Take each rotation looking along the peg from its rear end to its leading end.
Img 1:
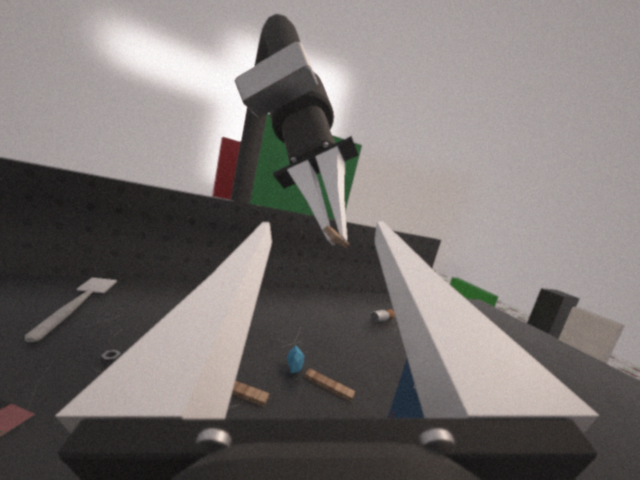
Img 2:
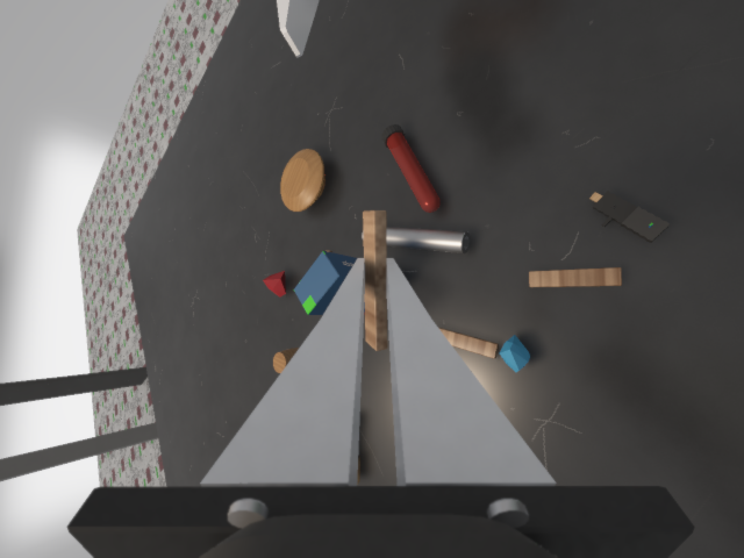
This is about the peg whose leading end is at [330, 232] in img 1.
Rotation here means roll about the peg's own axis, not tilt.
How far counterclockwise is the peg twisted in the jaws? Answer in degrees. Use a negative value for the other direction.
-23
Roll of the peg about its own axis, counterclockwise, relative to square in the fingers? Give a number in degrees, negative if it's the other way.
-23
